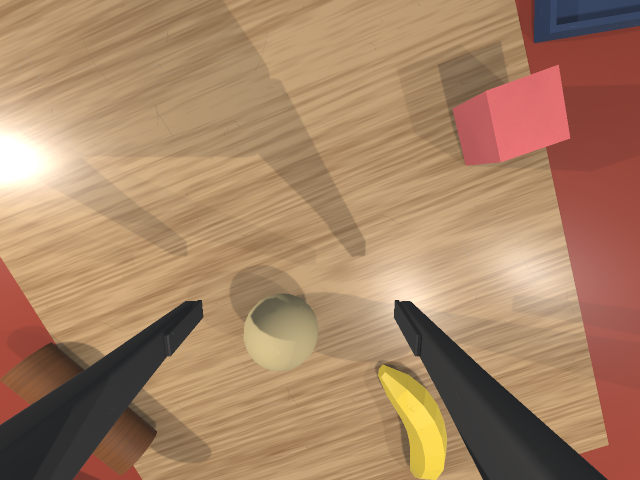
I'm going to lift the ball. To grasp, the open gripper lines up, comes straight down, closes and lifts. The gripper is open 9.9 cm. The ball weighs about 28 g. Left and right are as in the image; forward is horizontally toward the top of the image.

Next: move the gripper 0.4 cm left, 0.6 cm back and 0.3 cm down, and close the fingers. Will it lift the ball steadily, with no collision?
No

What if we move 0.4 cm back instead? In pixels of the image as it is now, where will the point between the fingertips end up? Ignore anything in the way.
(298, 315)

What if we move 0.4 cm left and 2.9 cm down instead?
(296, 288)

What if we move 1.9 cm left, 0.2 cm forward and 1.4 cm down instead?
(267, 293)

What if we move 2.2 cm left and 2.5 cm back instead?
(259, 352)

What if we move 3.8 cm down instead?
(302, 282)

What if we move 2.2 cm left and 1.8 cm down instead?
(262, 294)

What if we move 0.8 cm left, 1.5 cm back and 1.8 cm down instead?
(287, 319)

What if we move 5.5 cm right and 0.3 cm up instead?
(406, 311)
